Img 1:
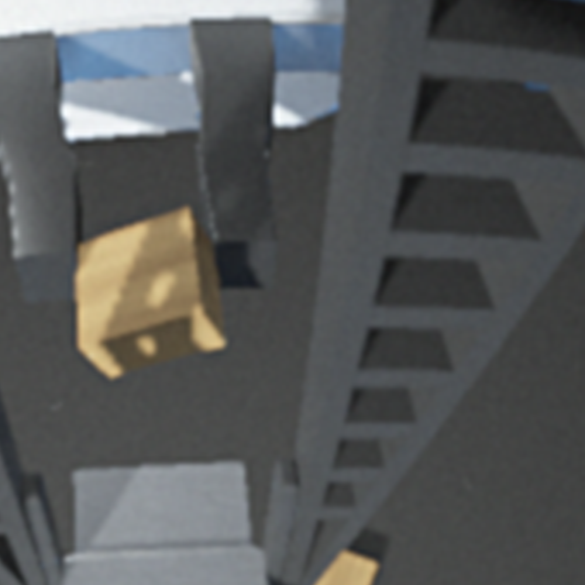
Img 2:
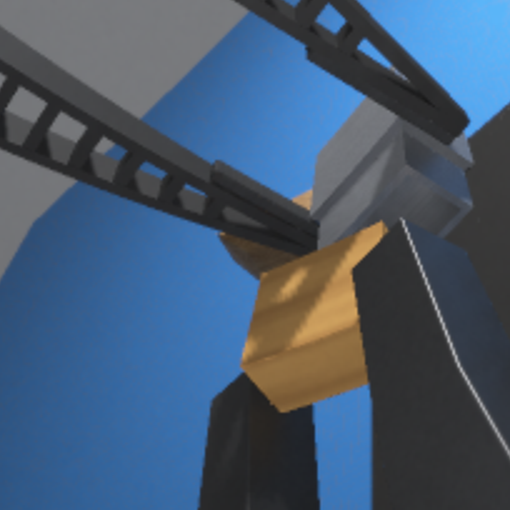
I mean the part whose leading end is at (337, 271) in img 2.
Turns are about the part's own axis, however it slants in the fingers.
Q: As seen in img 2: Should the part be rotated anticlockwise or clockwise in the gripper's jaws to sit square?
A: anticlockwise

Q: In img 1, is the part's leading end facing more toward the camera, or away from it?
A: toward

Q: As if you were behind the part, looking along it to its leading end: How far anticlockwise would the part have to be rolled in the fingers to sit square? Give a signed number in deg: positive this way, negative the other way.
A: 23

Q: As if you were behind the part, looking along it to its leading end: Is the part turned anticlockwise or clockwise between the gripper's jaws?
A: clockwise

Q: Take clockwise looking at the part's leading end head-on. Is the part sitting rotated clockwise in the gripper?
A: no
